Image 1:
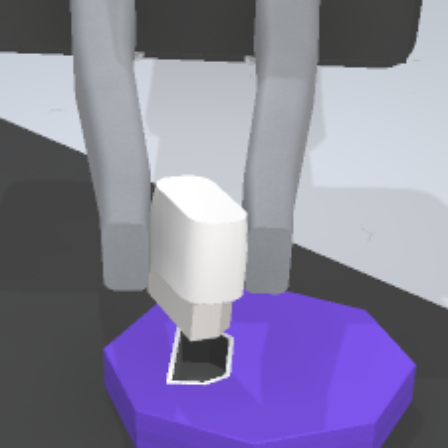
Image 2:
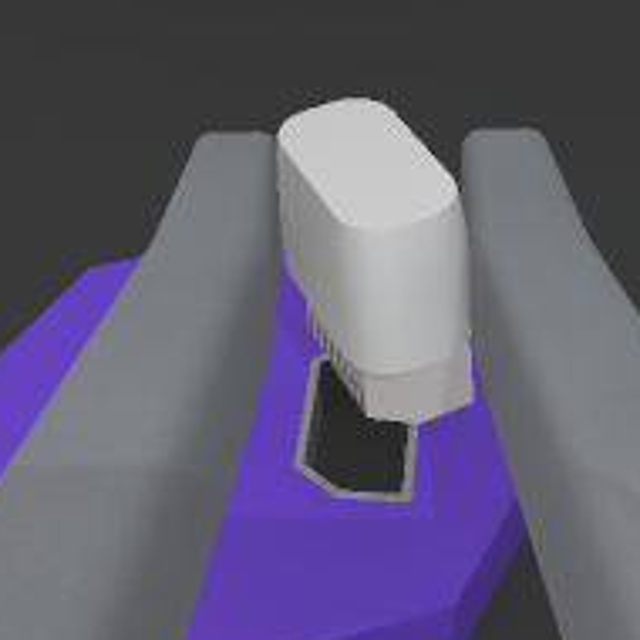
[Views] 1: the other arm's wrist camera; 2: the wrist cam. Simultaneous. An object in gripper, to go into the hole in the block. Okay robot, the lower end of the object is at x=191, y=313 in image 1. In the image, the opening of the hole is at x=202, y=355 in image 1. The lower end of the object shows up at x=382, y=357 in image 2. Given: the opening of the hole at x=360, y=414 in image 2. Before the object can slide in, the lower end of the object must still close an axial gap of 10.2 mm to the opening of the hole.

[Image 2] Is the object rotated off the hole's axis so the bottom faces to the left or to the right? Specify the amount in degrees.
Right, 4.1 degrees
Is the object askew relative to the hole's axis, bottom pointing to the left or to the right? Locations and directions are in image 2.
Right
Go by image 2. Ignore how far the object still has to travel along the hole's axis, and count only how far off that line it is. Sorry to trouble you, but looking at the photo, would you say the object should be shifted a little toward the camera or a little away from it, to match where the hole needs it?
away
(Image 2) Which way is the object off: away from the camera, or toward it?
toward
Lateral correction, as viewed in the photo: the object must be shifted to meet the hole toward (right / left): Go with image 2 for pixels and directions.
Left
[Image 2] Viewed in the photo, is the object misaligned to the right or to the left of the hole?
Right
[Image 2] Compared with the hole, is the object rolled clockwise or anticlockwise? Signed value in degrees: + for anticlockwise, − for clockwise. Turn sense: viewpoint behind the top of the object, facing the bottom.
29.6
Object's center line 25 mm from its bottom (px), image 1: x=199, y=210
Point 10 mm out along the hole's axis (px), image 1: x=202, y=316
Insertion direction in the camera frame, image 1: [-0.05, 0.83, 0.55]
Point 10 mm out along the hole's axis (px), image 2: x=360, y=351
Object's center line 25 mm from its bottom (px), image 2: x=366, y=180
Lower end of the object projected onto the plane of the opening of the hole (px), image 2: x=381, y=421
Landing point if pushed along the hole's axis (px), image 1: x=190, y=352
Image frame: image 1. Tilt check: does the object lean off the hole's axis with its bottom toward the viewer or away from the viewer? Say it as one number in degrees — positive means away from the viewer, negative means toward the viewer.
0.6
